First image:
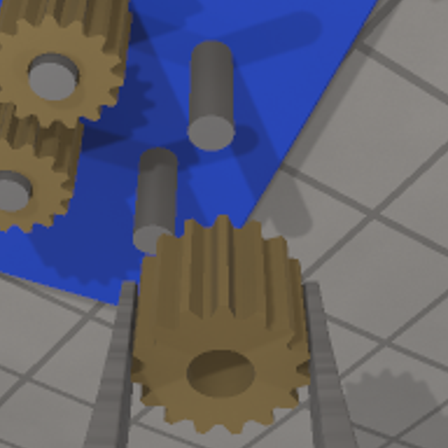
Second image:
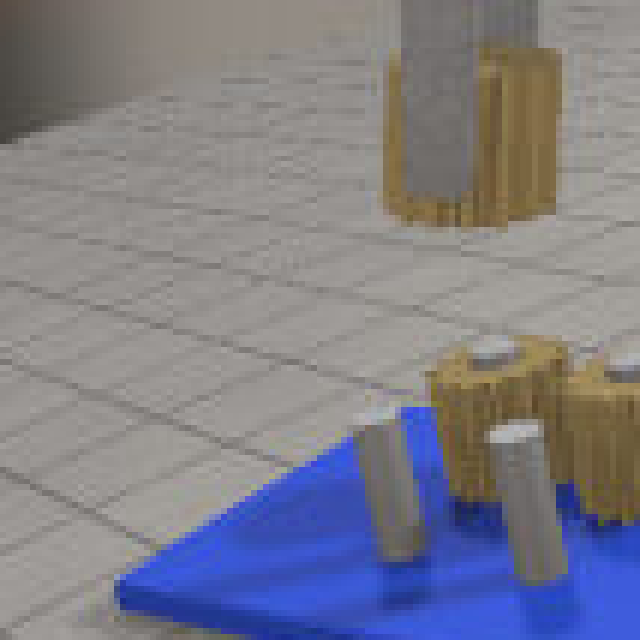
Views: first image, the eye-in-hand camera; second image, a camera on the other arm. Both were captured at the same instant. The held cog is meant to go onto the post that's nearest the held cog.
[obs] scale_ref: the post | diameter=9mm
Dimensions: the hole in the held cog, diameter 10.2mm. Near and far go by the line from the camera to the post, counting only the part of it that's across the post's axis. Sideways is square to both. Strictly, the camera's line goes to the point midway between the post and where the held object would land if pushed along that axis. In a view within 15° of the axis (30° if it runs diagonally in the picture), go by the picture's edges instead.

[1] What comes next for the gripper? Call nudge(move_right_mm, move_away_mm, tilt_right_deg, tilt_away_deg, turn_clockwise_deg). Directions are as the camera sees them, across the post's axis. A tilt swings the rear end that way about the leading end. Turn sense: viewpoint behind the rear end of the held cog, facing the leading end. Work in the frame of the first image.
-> nudge(-1.8, -0.2, 0, 10, 0)
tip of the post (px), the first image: (211, 133)
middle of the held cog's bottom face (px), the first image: (220, 280)
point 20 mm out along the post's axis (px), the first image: (210, 204)
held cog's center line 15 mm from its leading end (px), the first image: (220, 339)
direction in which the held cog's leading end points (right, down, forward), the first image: [0.00, -0.38, 0.93]
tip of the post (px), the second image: (515, 431)
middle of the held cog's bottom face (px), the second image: (470, 205)
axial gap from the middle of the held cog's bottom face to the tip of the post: 38 mm
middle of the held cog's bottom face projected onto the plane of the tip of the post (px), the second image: (510, 435)
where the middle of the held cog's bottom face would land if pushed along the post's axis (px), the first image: (220, 134)
